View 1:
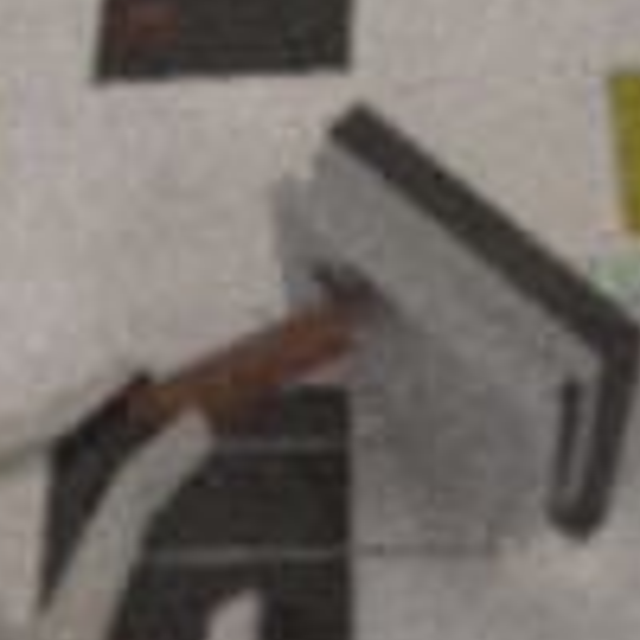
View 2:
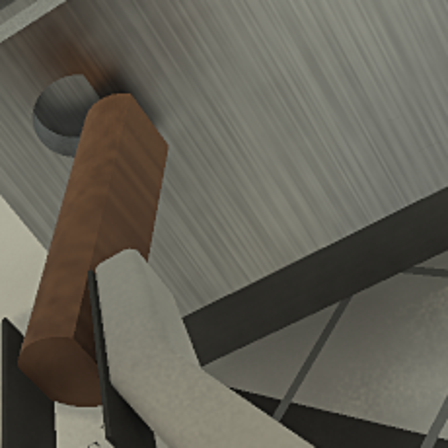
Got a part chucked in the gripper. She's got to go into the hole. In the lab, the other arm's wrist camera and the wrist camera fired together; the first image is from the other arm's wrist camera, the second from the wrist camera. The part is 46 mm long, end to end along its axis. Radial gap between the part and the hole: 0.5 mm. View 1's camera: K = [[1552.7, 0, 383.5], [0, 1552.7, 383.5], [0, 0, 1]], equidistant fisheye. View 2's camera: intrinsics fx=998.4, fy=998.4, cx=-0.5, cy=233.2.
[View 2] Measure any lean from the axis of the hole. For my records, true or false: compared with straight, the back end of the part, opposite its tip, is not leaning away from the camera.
False

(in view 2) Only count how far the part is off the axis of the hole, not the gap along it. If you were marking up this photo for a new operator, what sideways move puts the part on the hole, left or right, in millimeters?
Left, 7.0 mm

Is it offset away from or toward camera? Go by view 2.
Away

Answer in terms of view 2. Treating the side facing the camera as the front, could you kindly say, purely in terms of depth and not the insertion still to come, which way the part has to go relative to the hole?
Toward the front

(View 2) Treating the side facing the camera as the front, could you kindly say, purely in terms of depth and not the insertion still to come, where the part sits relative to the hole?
Behind it

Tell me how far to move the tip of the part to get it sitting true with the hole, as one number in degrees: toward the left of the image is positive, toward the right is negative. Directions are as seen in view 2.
14.9°

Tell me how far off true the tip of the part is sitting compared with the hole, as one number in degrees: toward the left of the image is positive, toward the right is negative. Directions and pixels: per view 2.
-14.9°

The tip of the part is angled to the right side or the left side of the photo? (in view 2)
It is angled to the right side.
